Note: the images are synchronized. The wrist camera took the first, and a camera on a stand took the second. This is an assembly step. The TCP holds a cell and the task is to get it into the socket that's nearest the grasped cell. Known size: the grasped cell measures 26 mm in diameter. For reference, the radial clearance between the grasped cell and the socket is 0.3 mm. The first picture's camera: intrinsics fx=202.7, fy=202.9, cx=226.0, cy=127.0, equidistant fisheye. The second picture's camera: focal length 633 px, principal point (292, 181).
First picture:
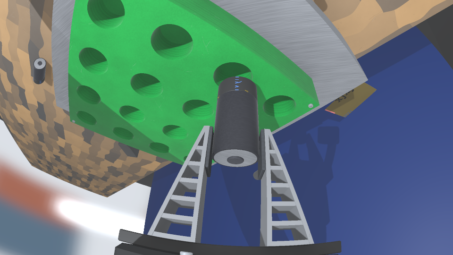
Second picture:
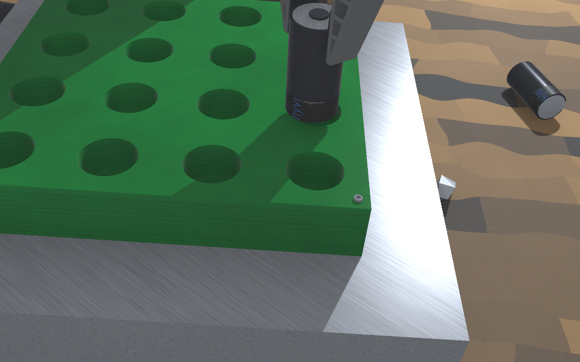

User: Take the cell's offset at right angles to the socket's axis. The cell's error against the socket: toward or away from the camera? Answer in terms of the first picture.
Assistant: Away
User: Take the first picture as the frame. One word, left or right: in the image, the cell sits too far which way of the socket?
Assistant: right
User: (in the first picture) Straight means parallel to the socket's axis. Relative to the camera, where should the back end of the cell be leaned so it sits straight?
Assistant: Toward the camera
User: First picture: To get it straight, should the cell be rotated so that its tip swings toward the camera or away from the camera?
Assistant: Away from the camera
